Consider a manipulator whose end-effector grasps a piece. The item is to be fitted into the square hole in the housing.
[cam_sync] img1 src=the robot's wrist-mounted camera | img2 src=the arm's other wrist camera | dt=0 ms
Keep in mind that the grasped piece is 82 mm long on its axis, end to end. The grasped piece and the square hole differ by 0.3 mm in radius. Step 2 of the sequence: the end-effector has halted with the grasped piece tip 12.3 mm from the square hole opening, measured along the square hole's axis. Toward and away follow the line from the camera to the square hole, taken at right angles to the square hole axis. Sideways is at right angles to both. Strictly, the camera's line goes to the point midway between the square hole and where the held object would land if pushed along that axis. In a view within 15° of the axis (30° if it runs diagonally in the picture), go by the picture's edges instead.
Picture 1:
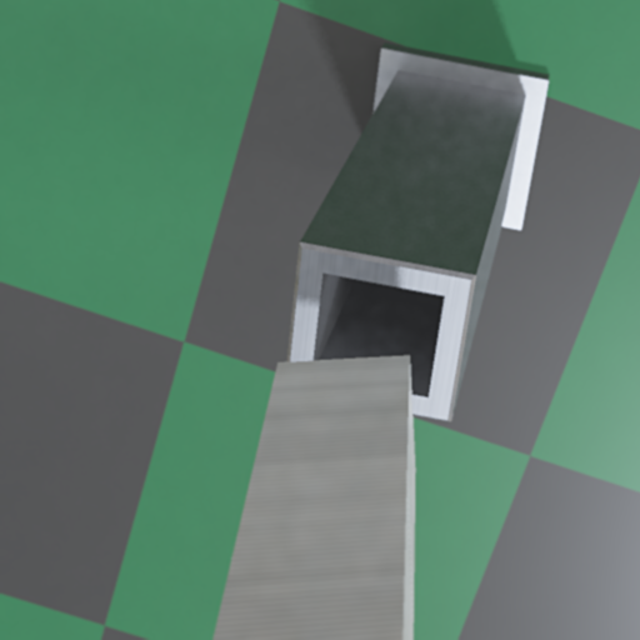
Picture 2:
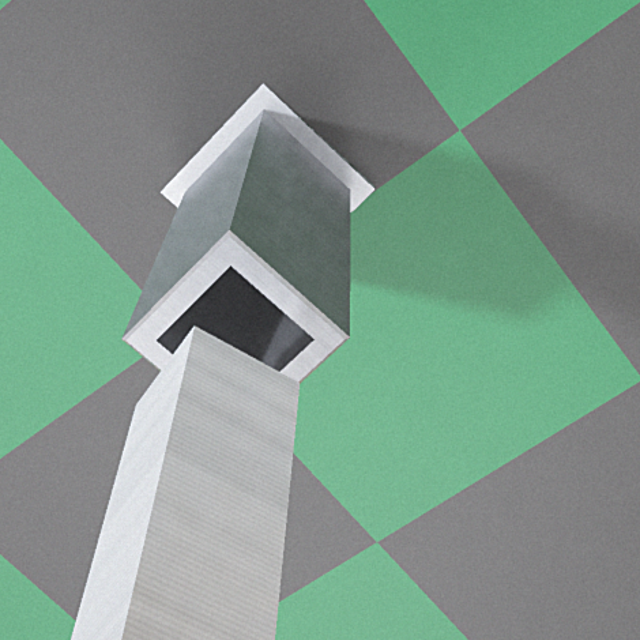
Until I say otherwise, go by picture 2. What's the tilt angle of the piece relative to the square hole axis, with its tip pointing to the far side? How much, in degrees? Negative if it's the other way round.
-10.9

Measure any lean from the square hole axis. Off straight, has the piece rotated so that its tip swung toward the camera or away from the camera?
Toward the camera

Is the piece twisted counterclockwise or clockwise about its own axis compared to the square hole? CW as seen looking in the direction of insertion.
counterclockwise

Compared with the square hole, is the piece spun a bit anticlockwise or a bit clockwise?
anticlockwise

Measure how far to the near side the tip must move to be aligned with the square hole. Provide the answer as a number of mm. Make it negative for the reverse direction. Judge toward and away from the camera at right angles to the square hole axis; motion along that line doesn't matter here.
0
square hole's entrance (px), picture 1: [376, 336]
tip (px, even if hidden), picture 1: [348, 413]
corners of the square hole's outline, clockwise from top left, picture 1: [322, 272], [445, 295], [428, 398], [311, 376]
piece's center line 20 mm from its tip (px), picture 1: [334, 542]
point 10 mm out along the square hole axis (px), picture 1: [355, 392]
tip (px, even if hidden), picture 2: [217, 390]
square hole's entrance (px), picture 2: [234, 339]
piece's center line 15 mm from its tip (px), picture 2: [196, 500]
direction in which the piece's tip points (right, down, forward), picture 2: [0.06, -0.57, 0.82]
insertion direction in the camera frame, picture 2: [0.04, -0.41, 0.91]
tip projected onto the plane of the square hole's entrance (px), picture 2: [230, 335]
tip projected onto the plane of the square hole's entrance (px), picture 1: [376, 342]
